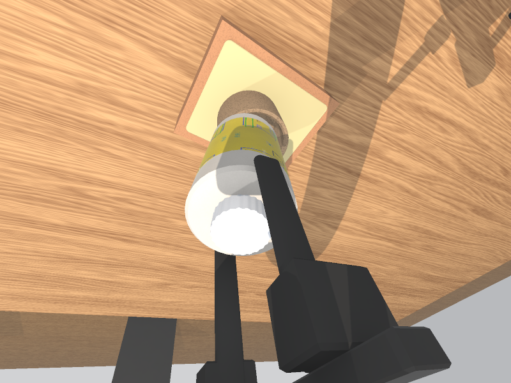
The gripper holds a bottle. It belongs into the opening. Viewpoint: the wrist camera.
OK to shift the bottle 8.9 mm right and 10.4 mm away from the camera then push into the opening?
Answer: No. Swing the bottle's tail end 4° right and 11° away from the camera, pivoting on its leading end. Then make that move, and slide it straight in.
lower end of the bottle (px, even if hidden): (244, 146)
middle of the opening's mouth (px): (253, 144)
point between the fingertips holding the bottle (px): (242, 208)
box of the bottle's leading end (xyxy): [214, 115, 275, 173]
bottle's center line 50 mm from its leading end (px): (243, 169)
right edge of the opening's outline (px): (283, 137)
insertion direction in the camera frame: [-0.13, -0.65, 0.74]
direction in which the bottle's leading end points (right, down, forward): [-0.02, -0.52, 0.85]
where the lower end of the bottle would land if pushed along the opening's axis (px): (243, 137)
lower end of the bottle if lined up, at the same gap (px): (256, 153)
